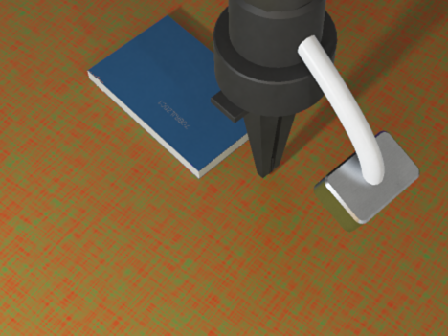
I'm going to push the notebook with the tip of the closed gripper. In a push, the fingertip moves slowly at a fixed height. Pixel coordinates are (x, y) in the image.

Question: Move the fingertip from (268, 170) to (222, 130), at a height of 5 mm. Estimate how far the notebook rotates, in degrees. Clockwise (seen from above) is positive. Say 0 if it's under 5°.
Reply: 0
